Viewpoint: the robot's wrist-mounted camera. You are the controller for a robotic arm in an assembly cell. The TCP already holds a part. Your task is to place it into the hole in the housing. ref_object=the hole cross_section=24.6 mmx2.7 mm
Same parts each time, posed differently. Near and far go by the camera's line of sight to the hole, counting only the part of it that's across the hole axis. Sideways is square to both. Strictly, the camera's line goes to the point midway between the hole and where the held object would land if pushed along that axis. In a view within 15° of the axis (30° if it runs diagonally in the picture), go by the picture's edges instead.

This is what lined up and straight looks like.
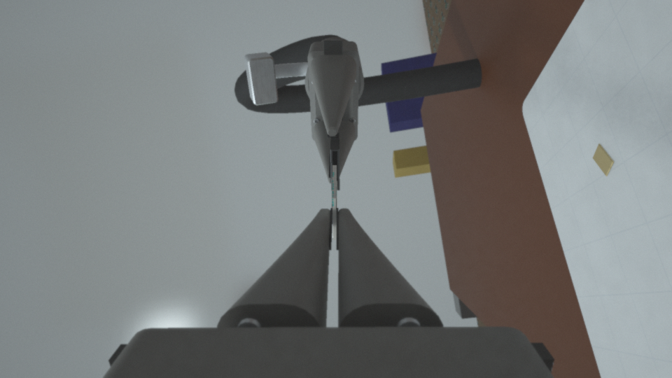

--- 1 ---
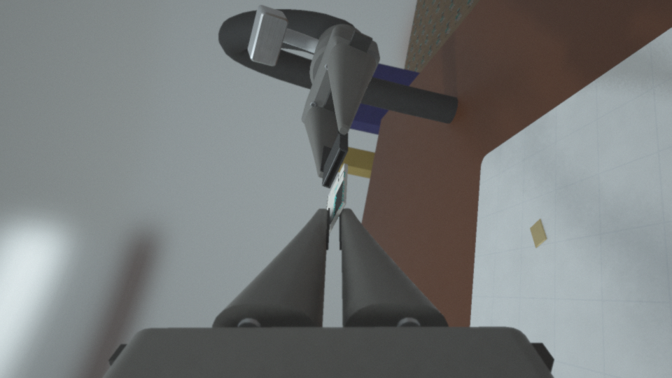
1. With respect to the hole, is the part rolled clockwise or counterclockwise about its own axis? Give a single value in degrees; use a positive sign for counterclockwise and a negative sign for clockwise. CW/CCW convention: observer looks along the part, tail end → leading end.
+0.2
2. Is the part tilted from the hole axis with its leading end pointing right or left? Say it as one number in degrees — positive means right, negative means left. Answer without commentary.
+1.5
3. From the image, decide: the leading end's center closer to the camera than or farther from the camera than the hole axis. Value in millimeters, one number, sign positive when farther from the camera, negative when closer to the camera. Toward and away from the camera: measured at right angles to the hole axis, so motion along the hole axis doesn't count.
+0.2
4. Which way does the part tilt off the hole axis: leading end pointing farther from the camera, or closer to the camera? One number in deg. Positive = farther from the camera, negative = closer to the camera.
-3.2
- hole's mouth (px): (334, 169)
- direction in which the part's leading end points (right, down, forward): [0.06, -0.61, 0.79]
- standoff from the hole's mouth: 11.9 mm

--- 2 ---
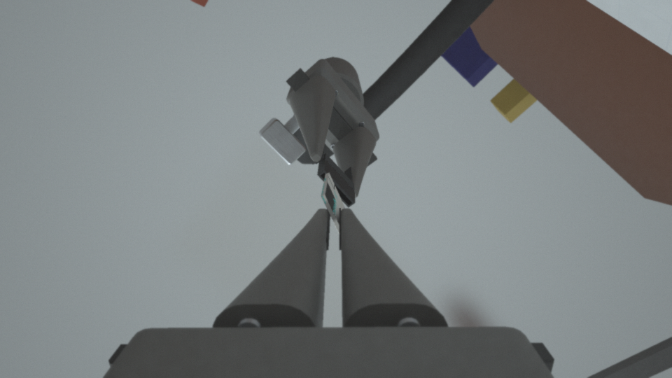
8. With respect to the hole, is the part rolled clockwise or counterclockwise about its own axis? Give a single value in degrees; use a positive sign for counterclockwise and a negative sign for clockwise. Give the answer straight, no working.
-16.4
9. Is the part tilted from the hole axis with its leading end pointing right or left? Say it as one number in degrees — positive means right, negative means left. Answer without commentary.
+1.7
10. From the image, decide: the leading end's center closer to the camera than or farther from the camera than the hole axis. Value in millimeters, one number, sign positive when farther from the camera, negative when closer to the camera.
-0.1
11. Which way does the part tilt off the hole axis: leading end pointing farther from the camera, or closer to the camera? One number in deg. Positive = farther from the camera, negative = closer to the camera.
+8.0
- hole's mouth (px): (336, 189)
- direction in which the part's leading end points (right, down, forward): [0.04, -0.36, 0.93]
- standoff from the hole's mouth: 3.5 mm

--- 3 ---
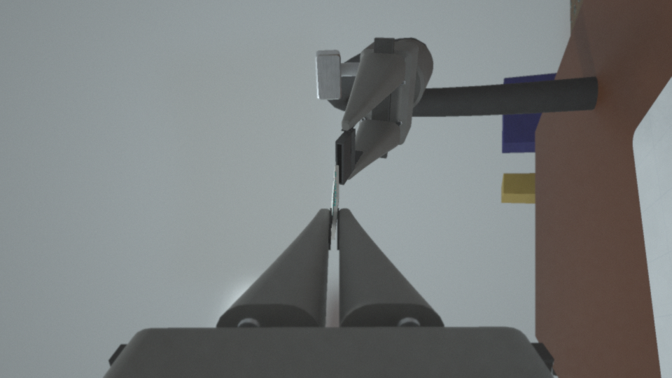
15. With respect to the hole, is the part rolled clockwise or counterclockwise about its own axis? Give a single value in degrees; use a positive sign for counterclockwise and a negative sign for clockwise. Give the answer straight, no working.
-5.5
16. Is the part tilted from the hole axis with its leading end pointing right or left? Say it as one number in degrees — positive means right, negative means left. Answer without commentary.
-16.5
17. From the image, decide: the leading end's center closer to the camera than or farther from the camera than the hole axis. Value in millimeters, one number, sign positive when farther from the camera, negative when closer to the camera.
+2.0
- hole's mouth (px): (339, 164)
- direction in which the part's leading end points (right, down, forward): [0.01, -0.53, 0.85]
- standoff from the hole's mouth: 16.4 mm

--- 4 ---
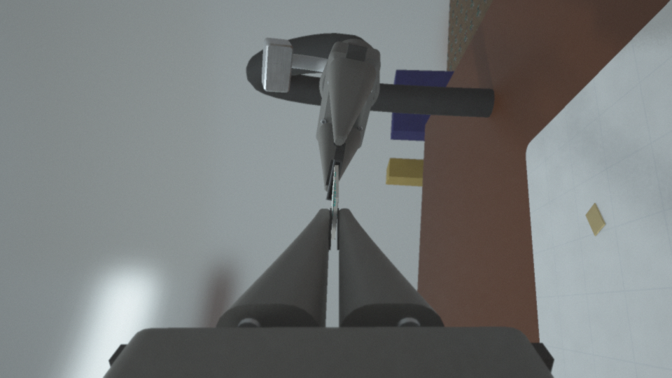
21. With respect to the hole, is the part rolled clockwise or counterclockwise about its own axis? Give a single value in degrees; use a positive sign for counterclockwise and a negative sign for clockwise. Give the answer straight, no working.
+6.3
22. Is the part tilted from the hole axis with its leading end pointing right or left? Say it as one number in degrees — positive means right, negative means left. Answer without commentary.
-4.6
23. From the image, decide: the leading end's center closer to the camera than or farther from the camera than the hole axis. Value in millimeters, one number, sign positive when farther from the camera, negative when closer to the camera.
-2.1
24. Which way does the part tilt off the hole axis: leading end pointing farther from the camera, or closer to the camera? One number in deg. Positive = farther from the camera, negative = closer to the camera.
+1.1
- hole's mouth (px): (334, 181)
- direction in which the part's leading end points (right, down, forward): [0.01, -0.53, 0.85]
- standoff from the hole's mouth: 7.1 mm

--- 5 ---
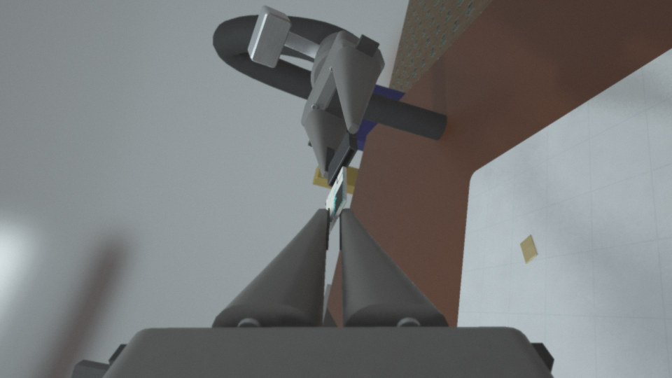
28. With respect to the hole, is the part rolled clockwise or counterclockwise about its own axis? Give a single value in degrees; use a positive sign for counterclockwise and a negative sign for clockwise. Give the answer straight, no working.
+3.5
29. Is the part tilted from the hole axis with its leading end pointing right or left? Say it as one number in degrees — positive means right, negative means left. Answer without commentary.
+0.6
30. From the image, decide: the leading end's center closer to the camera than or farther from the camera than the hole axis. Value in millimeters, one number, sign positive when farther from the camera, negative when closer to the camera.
+6.5
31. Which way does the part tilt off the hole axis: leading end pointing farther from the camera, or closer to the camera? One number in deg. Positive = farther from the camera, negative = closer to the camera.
0.0
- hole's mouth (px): (342, 168)
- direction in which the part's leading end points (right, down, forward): [0.02, -0.53, 0.85]
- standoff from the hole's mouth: 6.7 mm

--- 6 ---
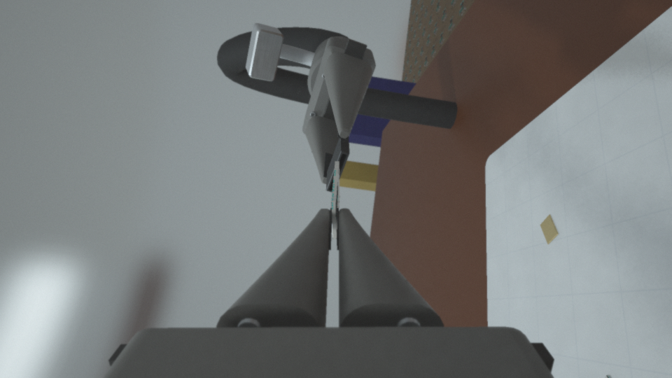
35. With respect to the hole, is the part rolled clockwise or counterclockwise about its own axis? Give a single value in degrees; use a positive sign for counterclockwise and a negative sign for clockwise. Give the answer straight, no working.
+19.1
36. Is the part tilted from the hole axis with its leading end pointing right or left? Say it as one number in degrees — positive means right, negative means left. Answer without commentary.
+2.8
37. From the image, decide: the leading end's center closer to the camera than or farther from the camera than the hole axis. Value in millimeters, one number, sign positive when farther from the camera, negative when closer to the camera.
-2.0
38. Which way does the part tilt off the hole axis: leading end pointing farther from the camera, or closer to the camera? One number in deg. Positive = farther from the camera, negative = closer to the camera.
-7.5
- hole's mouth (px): (337, 172)
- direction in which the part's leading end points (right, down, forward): [0.06, -0.63, 0.77]
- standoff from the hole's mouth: 11.3 mm

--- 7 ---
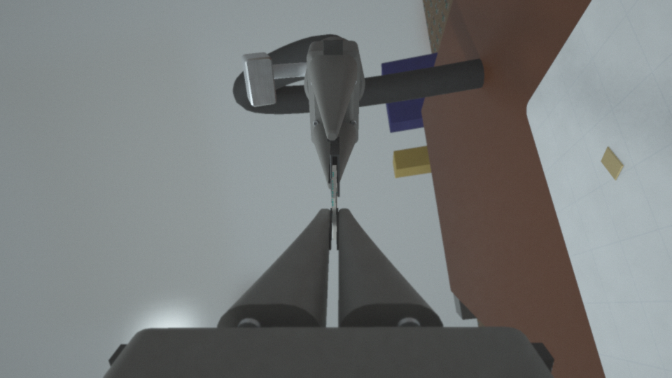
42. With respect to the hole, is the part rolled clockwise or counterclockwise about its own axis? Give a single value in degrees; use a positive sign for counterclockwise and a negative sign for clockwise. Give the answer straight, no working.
+0.7
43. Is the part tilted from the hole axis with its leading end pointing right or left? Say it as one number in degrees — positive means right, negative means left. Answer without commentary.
0.0
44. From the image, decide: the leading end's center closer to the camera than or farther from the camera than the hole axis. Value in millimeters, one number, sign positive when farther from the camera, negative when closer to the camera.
+2.2
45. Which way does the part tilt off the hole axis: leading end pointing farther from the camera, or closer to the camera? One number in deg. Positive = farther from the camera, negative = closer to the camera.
0.0
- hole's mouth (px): (335, 176)
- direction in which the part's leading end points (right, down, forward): [0.01, -0.53, 0.85]
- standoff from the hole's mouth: 4.9 mm
